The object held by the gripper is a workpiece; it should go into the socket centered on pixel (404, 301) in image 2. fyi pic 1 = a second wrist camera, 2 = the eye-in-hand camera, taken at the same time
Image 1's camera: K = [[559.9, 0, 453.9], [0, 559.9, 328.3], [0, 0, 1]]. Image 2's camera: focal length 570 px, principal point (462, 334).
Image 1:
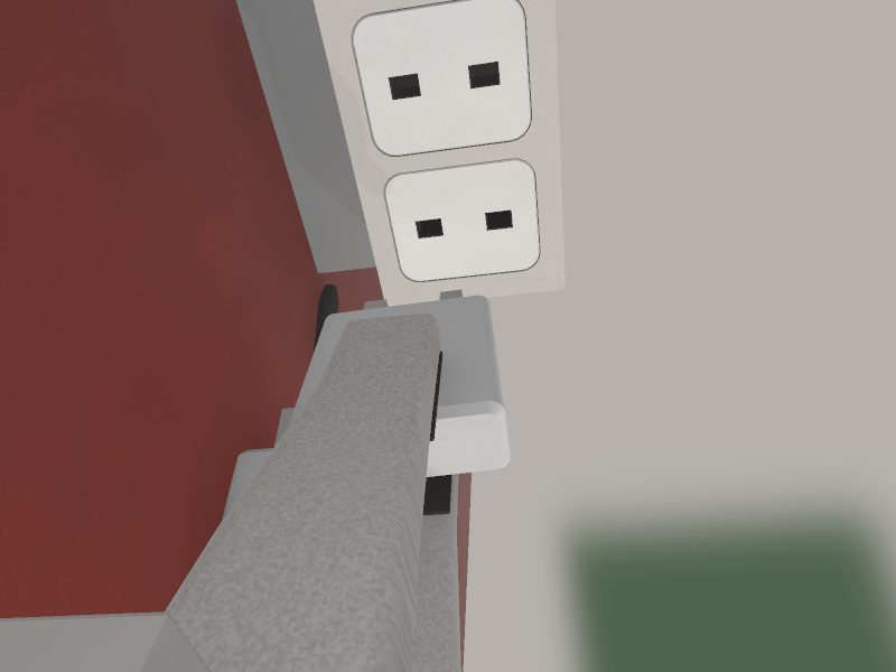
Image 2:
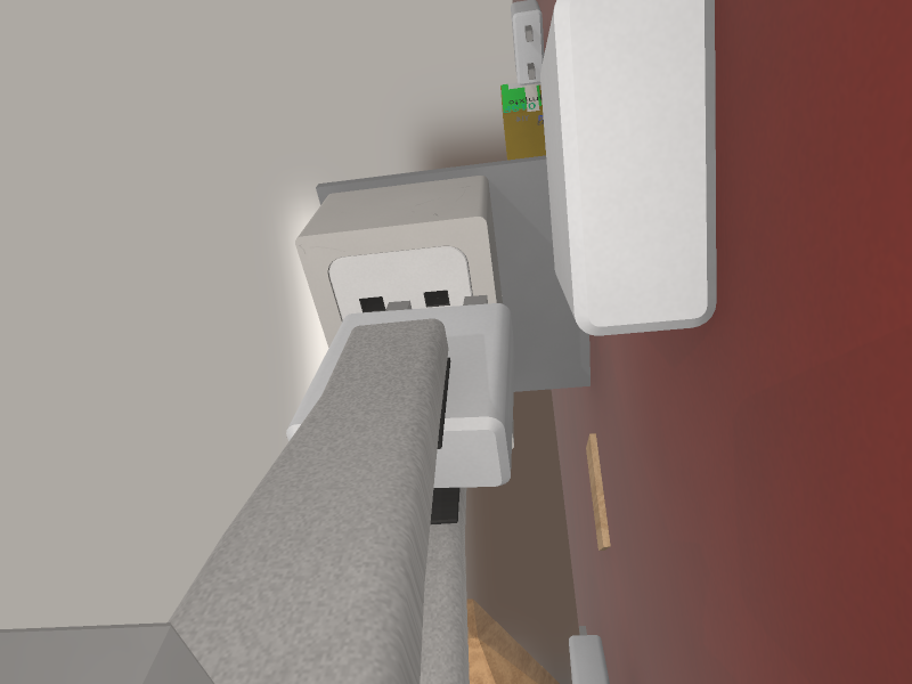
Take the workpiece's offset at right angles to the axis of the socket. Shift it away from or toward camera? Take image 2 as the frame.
Away
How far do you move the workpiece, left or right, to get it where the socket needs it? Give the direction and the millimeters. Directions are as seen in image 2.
10.3 mm left
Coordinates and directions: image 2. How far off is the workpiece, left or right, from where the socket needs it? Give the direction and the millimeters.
10.3 mm right
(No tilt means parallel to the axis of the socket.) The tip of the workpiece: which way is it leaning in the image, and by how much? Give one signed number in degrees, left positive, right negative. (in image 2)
-2°
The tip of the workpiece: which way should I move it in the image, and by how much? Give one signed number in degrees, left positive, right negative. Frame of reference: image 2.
2°
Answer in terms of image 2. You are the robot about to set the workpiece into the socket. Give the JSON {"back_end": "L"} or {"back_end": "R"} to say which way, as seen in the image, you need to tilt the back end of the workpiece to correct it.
{"back_end": "R"}
